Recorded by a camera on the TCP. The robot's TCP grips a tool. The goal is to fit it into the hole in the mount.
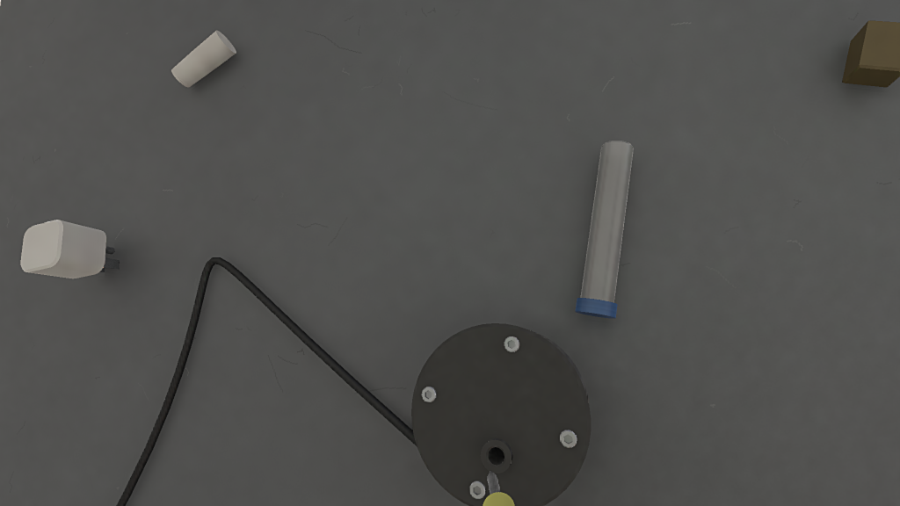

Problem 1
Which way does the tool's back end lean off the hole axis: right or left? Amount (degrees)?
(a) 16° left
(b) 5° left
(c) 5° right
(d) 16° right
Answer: d

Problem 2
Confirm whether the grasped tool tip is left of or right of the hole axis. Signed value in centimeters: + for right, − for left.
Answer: 0.01

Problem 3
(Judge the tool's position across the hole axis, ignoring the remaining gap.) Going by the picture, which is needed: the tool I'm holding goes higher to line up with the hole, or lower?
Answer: higher

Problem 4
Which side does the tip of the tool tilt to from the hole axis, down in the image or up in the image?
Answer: Up

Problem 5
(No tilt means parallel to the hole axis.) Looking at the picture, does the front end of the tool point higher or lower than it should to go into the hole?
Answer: higher

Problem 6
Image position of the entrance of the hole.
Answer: (495, 456)

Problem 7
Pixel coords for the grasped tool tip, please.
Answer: (490, 471)

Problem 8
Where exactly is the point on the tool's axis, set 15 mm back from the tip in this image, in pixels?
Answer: (495, 492)

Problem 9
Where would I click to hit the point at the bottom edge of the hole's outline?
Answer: (496, 465)

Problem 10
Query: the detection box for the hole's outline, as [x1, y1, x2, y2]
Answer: [487, 447, 504, 465]

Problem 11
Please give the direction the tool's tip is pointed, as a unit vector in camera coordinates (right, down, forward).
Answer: [-0.01, 0.02, 1.00]

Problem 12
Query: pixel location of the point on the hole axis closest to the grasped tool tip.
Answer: (490, 463)

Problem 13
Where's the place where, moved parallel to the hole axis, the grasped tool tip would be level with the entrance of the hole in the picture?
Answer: (496, 463)
